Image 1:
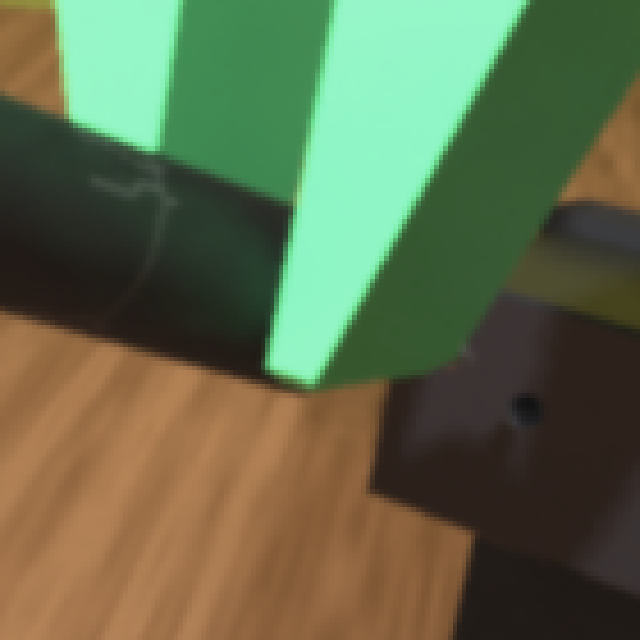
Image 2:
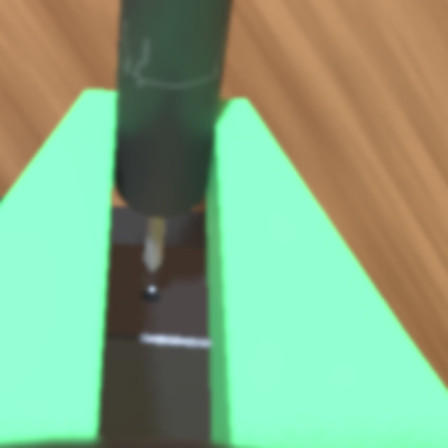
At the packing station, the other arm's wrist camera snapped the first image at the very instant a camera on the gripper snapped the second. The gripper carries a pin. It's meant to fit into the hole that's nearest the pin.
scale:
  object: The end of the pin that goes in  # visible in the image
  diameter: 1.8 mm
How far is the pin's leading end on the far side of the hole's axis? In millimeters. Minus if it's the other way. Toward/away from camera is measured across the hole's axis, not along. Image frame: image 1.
-3

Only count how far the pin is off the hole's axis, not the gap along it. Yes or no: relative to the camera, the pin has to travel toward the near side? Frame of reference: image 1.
No

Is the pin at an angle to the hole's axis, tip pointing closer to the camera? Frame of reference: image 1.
no

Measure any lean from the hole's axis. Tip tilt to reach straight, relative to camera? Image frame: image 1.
10° toward the camera.
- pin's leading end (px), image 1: [475, 362]
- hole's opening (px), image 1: [526, 411]
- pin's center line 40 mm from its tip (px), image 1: [100, 238]
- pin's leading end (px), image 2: [151, 272]
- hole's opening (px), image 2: [150, 295]
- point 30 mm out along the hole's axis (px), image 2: [166, 88]
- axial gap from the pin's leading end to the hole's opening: 8 mm
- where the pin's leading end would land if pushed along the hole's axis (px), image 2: [148, 323]
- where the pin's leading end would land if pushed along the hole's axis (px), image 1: [545, 344]
